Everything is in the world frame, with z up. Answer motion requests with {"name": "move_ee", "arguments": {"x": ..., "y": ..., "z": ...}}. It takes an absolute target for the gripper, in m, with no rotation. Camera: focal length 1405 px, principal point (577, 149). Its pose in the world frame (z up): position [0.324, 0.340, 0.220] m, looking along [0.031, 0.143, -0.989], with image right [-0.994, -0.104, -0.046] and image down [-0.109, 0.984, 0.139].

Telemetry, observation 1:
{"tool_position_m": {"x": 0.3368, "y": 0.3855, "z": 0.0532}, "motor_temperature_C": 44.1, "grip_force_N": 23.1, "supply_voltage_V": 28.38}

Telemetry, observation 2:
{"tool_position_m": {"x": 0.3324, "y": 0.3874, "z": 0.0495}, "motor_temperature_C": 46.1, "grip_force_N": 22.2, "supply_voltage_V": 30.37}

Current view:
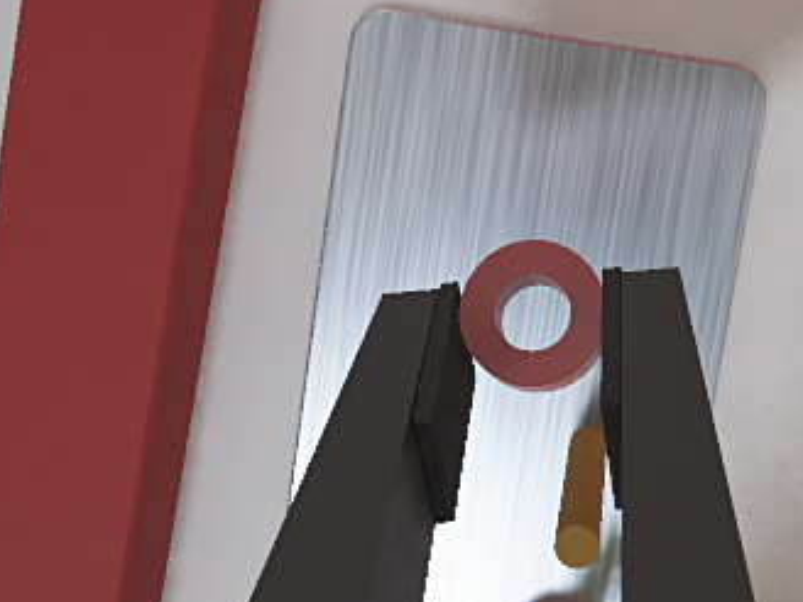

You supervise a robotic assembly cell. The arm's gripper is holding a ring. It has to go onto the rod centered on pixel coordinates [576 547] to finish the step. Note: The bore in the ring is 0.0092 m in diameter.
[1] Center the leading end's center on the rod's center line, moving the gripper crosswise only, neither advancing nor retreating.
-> {"name": "move_ee", "arguments": {"x": 0.3245, "y": 0.4192, "z": 0.0495}}

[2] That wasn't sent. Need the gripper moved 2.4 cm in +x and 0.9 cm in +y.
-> {"name": "move_ee", "arguments": {"x": 0.3564, "y": 0.3964, "z": 0.0495}}
